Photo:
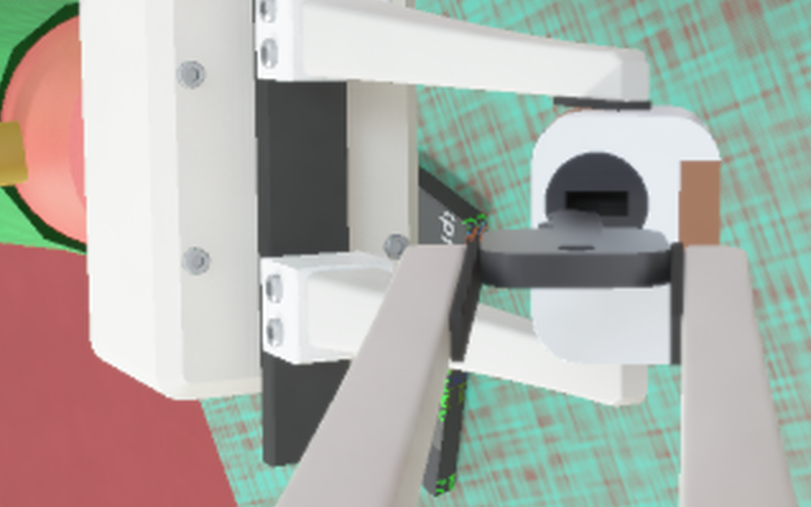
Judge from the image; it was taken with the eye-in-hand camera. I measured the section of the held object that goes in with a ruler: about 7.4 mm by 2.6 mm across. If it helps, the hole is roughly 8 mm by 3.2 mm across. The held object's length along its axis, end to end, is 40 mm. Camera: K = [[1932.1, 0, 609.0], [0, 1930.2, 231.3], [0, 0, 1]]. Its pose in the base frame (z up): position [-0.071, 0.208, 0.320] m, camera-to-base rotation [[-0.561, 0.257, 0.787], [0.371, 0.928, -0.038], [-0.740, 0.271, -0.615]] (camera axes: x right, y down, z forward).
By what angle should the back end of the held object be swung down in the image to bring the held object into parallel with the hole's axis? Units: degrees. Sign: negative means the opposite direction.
-0.5
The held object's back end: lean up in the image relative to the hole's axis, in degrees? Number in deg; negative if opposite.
-0.5
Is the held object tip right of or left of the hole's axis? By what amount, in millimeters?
left, 3.3 mm
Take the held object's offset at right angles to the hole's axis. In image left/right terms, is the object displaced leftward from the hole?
Yes
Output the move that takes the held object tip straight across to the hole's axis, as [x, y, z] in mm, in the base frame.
[-2.2, 0.4, -2.6]
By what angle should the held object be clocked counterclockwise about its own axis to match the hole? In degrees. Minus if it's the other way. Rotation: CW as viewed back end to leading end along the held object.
+0.1
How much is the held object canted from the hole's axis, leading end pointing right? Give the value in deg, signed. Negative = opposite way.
-3.8
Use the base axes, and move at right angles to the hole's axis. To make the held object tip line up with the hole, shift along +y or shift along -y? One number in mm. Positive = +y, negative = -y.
+0.4
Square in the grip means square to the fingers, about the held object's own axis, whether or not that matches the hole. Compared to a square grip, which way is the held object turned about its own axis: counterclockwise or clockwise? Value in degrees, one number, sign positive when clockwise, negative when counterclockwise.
0.0
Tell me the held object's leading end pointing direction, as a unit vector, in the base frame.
[0.77, -0.18, -0.61]
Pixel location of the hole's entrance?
[596, 203]
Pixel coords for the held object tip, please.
[566, 221]
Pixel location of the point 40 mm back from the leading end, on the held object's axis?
[577, 270]
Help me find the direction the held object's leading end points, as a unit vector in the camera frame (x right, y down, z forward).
[-0.05, -0.13, 0.99]
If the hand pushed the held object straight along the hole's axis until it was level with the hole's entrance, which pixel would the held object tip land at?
[570, 211]
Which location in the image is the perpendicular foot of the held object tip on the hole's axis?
[594, 213]
